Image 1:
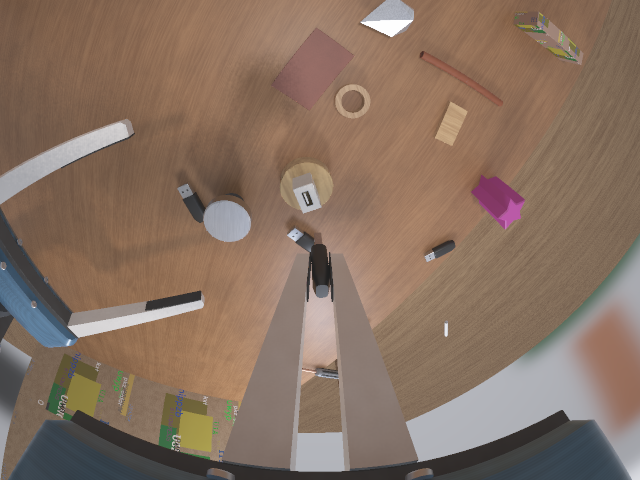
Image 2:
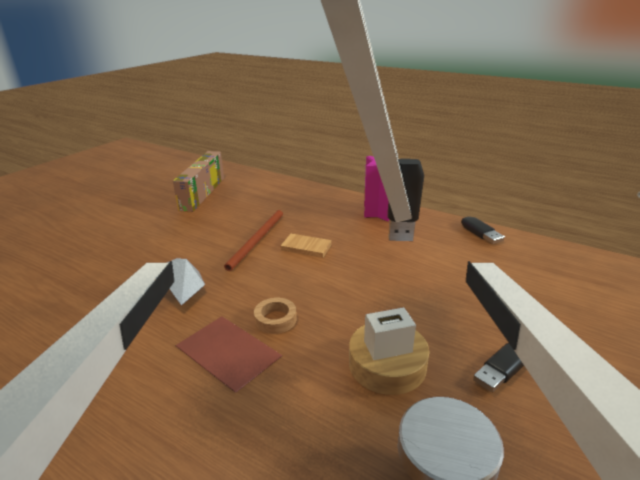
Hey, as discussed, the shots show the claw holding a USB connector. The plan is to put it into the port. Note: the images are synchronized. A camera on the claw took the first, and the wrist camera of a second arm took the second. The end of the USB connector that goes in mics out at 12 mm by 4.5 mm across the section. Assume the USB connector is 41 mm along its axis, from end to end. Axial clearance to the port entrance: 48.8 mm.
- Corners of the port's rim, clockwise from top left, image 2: (377, 318), (399, 314), (403, 320), (381, 324)
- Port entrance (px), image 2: (390, 319)
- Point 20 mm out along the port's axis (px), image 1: (309, 212)
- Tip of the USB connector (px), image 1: (317, 240)
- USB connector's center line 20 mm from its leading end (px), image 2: (404, 202)
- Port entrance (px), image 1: (307, 198)
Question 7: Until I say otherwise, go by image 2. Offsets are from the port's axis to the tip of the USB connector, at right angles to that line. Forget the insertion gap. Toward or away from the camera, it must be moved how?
Toward the camera
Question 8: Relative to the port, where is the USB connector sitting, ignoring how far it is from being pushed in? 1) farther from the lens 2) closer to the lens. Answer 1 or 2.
1
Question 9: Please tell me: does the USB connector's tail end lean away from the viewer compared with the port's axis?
No
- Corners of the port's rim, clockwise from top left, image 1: (301, 193), (308, 190), (313, 204), (307, 206)
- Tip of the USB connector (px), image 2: (400, 238)
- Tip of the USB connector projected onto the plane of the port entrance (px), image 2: (393, 315)
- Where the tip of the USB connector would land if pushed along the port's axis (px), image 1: (311, 200)
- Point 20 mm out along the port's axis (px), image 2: (392, 289)
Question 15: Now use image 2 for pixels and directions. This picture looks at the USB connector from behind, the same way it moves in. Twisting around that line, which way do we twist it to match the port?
Counterclockwise.
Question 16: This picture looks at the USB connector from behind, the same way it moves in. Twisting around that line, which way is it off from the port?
Clockwise.
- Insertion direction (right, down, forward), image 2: [0.01, 0.87, 0.50]
